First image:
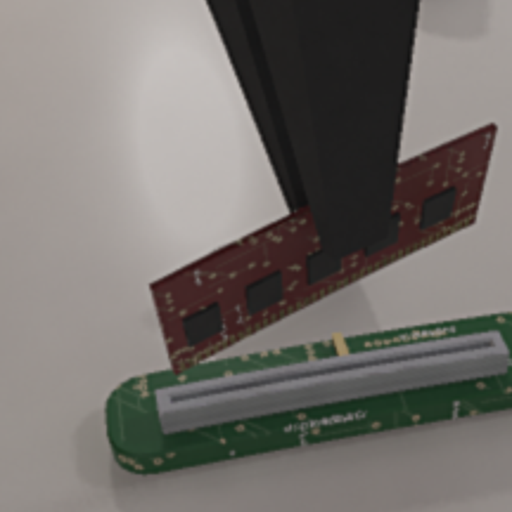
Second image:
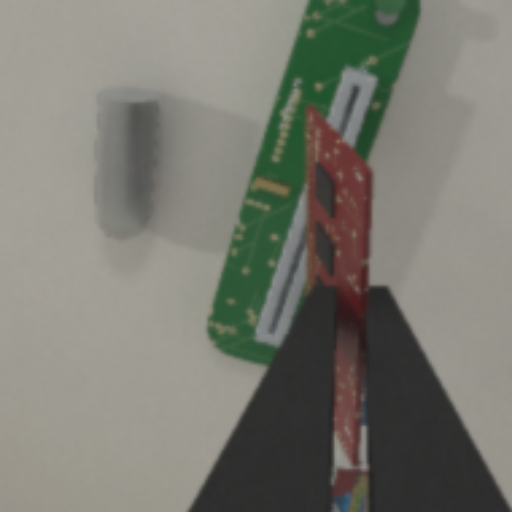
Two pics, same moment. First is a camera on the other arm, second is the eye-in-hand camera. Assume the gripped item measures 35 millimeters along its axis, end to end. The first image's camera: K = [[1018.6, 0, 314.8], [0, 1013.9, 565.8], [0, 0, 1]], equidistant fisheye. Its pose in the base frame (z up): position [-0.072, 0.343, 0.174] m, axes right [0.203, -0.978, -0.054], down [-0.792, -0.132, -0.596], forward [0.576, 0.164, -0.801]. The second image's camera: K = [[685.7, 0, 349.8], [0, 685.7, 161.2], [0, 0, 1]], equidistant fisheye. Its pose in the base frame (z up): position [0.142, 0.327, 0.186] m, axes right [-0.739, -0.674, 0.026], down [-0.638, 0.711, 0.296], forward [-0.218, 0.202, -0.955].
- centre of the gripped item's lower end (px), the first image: (329, 291)
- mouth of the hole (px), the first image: (333, 368)
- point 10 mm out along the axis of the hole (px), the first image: (331, 335)
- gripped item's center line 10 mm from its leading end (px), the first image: (330, 267)
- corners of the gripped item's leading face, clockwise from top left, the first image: (179, 366), (465, 221), (469, 226), (182, 372)
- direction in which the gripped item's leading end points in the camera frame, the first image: [0.00, 0.28, 0.96]
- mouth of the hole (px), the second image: (310, 220)
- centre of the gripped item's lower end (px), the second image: (308, 256)
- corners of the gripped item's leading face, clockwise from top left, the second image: (305, 113), (312, 112), (312, 369), (307, 370)
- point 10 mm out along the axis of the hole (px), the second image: (309, 235)
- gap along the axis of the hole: 23 mm
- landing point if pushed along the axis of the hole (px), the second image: (311, 220)
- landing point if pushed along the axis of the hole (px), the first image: (333, 368)

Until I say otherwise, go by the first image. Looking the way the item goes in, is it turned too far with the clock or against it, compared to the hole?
Against it

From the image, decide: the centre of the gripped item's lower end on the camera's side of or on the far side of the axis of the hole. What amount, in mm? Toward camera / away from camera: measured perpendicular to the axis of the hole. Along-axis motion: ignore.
0 mm

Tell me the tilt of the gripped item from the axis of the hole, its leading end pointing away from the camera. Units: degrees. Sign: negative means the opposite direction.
21

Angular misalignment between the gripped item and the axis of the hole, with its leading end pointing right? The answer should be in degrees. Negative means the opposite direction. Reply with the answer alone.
-3

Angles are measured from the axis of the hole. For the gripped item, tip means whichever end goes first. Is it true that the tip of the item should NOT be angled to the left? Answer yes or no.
yes

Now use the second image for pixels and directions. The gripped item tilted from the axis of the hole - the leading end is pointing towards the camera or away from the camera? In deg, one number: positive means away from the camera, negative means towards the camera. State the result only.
-6

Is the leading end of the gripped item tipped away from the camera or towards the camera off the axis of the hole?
towards
